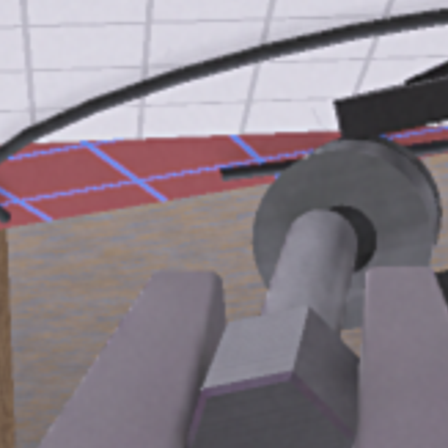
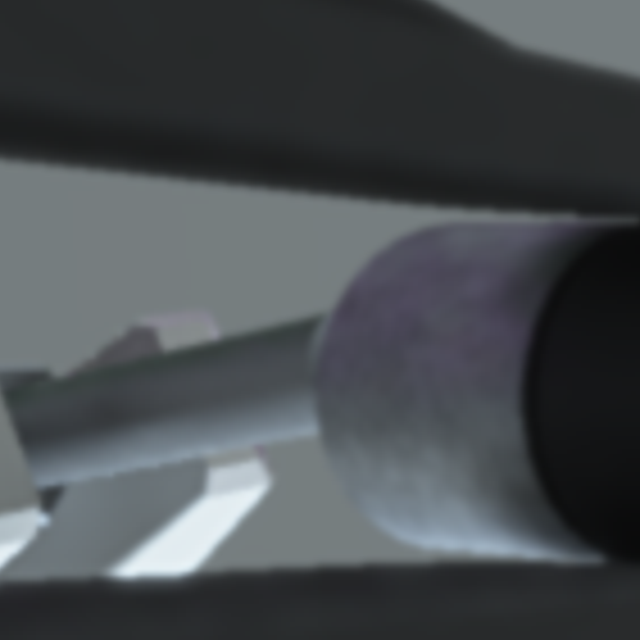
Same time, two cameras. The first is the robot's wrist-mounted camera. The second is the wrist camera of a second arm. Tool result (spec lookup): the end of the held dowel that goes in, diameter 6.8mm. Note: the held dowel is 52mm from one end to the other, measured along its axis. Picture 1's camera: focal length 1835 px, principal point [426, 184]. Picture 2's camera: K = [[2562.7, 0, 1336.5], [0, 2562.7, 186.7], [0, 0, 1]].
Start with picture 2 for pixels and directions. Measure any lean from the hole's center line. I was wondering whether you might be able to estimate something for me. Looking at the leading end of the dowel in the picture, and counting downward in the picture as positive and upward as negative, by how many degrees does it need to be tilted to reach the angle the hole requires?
+9°
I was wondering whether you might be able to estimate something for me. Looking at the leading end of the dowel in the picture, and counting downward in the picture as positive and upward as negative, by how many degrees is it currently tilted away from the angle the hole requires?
-9°
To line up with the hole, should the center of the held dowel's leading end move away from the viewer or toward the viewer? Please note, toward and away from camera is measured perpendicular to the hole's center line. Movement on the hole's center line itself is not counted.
Toward
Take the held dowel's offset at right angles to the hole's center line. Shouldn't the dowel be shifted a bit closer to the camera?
Yes
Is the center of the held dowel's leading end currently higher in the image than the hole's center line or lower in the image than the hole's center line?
Higher
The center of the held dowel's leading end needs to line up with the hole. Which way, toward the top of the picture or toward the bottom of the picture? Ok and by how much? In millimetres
Down, 1.0 mm
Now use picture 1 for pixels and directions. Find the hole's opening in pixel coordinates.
[342, 240]
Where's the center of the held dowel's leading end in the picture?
[321, 244]
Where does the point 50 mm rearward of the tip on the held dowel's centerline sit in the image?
[269, 442]
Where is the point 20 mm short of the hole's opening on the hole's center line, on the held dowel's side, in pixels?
[321, 267]
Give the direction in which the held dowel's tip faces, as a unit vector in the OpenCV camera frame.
[0.02, -0.24, 0.97]
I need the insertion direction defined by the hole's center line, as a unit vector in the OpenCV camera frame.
[0.05, -0.09, 1.00]
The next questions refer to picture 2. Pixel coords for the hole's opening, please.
[457, 384]
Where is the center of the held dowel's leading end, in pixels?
[359, 364]
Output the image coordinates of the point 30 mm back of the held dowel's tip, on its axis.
[67, 428]
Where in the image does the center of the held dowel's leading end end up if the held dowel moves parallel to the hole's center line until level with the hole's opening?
[471, 367]
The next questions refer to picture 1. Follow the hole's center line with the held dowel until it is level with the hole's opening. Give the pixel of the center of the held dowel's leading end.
[331, 232]
